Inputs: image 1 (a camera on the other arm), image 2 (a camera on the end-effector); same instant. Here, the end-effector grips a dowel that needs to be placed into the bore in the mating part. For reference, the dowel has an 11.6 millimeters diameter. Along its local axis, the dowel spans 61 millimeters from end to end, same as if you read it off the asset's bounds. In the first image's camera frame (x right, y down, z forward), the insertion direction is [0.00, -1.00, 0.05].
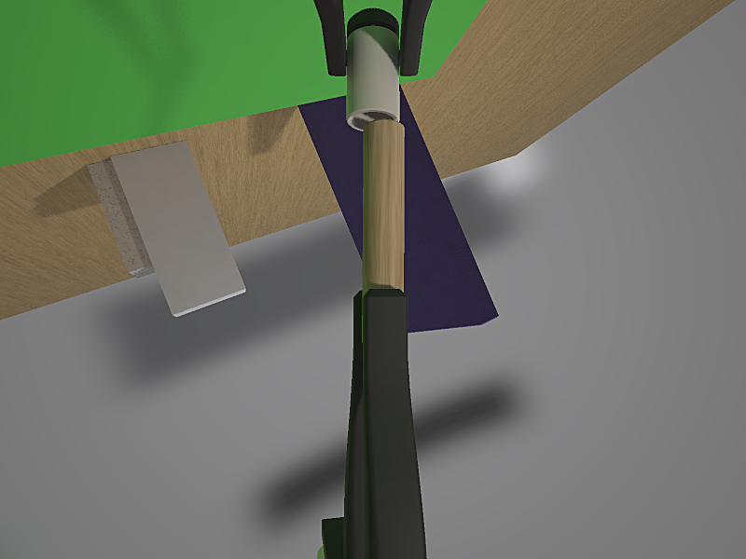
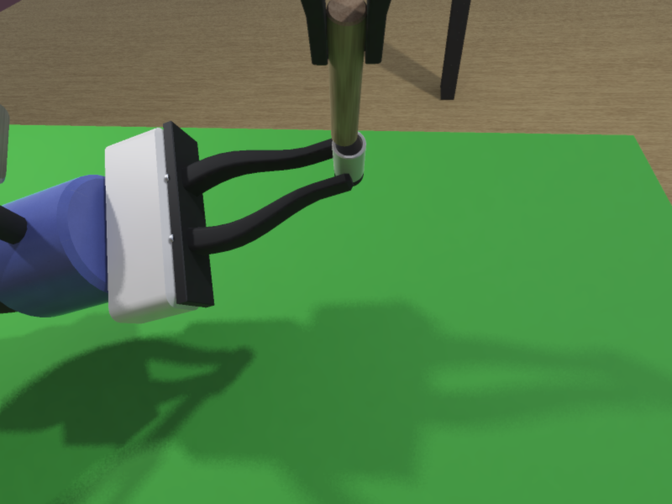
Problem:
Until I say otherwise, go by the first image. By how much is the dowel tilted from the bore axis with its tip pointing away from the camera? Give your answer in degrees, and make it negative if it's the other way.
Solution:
-1
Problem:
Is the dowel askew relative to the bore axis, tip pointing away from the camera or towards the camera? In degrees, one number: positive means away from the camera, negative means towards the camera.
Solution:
-1
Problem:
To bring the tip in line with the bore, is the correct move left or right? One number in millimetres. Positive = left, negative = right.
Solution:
3
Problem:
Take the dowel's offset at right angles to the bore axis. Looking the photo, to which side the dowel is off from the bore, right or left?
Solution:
Right
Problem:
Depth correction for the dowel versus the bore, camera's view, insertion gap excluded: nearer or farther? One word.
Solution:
farther
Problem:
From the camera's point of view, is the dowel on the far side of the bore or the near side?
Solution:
The near side
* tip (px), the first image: [383, 126]
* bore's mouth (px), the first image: [372, 121]
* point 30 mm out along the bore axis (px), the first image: [372, 225]
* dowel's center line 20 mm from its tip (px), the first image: [383, 196]
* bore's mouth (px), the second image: [349, 143]
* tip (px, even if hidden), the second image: [344, 135]
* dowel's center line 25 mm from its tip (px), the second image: [345, 96]
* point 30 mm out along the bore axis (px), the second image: [349, 97]
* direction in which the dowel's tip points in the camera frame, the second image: [0.01, 0.27, 0.96]
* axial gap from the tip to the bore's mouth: 2 mm
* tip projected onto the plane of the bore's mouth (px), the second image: [344, 138]
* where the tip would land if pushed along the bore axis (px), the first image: [383, 119]
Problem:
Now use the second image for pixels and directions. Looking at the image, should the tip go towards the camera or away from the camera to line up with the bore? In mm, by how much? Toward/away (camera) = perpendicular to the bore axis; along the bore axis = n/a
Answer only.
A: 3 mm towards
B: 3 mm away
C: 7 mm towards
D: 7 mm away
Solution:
A
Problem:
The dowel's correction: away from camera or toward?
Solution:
Toward the camera.
